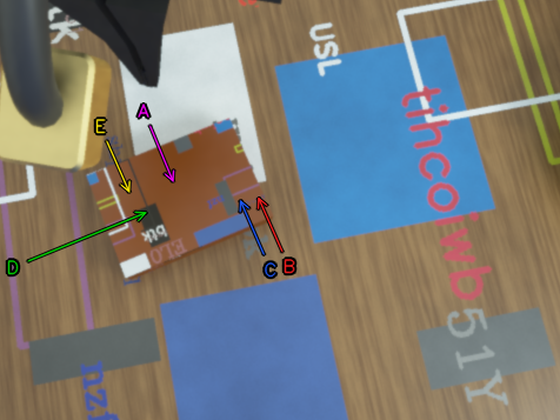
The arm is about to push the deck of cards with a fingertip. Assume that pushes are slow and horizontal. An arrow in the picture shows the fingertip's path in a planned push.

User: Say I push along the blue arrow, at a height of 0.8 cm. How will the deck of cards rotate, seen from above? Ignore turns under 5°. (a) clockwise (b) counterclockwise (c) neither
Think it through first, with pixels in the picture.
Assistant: The push goes from (263, 254) to (240, 201).
In the picture, it goes mostly up.
The center of mass is at (180, 198).
The push's line passes right of the center of mass.
Pushing up, right of the center of mass, turns it counterclockwise.
Answer: b
